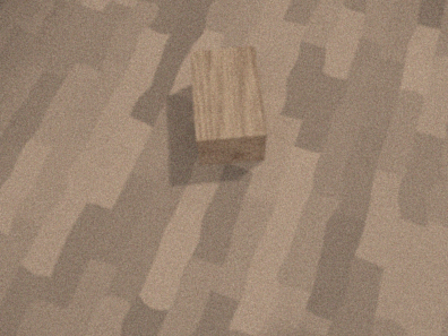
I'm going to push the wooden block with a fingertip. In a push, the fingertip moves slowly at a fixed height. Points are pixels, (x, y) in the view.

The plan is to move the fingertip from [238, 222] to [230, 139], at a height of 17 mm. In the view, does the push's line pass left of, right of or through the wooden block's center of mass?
Through it

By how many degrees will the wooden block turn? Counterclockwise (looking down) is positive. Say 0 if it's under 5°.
0
